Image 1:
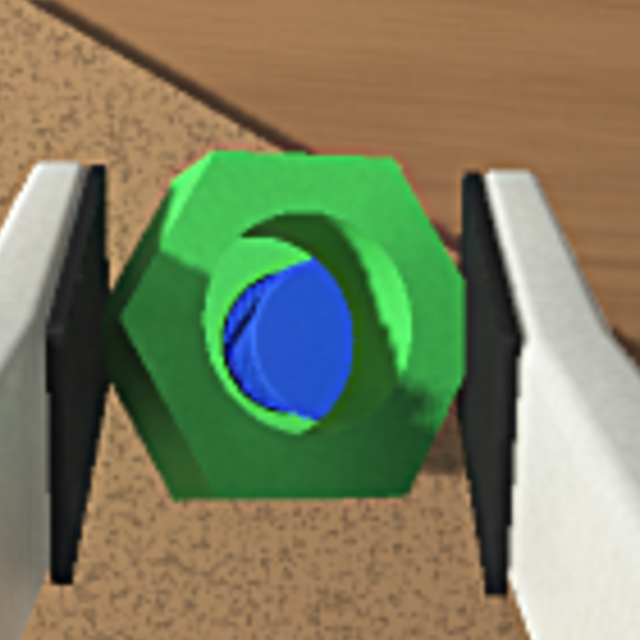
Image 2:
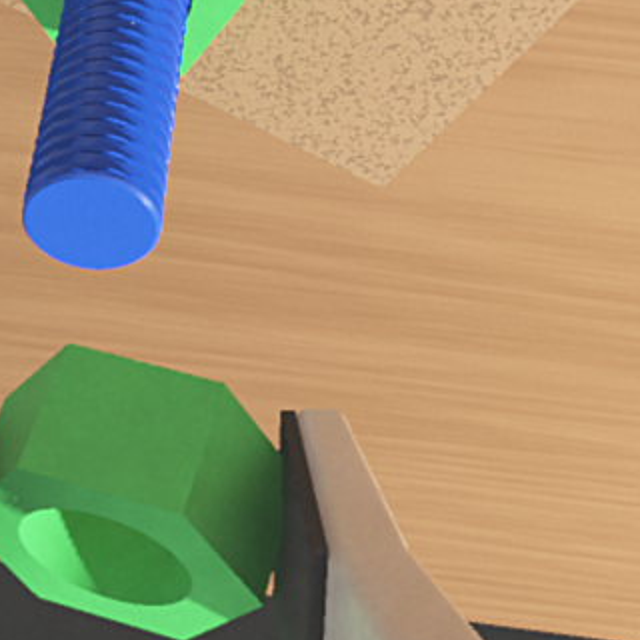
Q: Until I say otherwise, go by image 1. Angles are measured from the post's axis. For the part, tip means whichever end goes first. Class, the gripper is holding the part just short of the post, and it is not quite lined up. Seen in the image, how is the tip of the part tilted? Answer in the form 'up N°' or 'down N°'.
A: down 5°

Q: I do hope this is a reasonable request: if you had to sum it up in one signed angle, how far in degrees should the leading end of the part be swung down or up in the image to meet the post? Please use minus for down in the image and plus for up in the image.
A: +5°

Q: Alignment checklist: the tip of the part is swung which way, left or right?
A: left

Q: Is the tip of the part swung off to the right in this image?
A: No.

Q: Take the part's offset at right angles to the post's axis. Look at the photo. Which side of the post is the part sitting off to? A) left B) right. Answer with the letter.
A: A
